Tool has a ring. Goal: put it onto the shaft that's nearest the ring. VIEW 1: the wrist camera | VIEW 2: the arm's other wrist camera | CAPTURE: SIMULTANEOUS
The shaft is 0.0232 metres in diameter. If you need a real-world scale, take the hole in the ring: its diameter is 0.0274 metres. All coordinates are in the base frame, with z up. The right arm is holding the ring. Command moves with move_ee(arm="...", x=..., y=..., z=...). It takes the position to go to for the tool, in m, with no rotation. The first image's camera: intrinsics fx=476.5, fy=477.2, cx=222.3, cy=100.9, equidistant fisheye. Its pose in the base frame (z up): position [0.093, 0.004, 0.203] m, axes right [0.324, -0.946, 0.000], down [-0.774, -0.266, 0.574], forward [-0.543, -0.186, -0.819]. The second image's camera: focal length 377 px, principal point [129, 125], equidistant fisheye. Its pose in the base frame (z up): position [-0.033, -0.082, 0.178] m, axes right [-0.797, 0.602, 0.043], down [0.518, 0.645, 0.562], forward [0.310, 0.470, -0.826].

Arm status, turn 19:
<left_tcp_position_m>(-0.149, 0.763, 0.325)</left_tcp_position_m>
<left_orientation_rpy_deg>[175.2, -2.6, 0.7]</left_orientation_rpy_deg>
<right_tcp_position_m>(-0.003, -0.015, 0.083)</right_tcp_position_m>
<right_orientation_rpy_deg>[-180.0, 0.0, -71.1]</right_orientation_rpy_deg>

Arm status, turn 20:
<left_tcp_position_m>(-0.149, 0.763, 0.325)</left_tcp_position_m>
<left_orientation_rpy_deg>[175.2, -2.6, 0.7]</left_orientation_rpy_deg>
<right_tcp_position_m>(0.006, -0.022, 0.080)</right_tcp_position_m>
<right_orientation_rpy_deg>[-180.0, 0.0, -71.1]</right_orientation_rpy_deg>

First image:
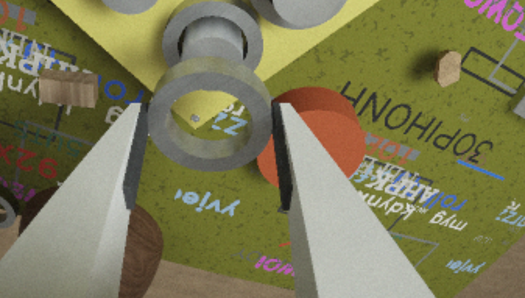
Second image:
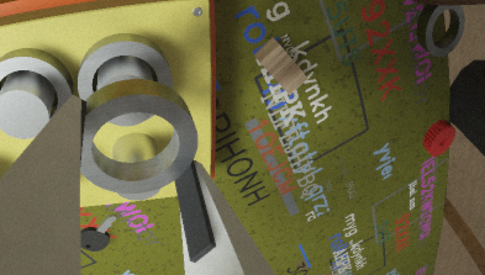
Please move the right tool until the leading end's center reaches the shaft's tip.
move_ee(arm="right", x=0.008, y=-0.021, z=0.057)
